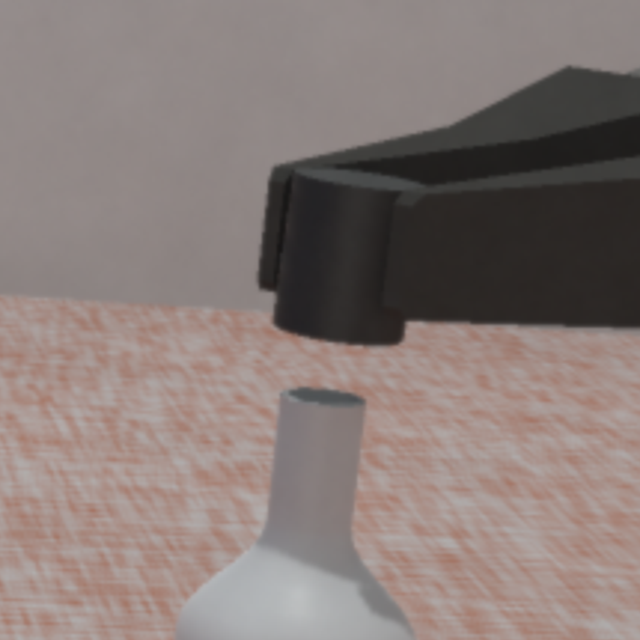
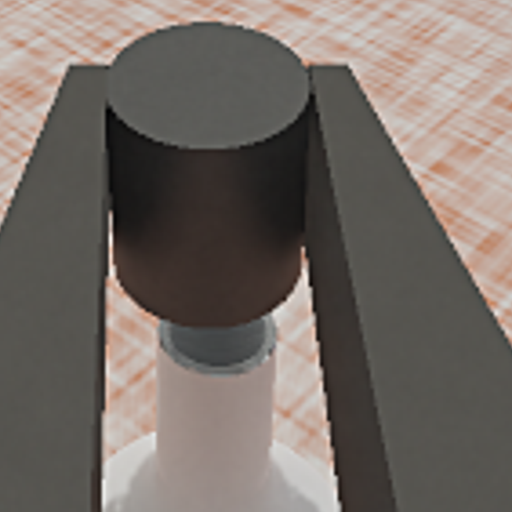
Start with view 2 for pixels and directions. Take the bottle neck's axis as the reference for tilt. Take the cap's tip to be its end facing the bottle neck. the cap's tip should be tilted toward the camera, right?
yes
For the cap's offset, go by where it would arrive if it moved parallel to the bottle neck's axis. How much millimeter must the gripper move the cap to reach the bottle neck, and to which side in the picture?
1 mm to the right
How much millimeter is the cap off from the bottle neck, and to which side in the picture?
1 mm to the left
